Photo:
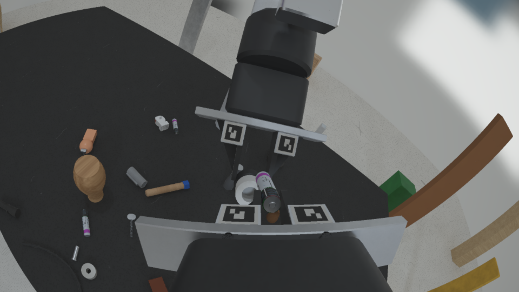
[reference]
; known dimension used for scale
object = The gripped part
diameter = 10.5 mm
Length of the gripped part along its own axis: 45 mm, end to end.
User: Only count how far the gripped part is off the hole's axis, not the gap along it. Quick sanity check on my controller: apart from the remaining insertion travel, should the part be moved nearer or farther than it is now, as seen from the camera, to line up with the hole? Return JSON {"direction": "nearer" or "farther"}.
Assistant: {"direction": "farther"}
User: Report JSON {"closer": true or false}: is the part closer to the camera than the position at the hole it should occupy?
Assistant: {"closer": true}
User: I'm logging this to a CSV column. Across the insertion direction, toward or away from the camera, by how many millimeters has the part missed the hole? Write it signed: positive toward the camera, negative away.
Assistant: 12.1
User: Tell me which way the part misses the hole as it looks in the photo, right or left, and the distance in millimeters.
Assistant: Right, 11.8 millimeters
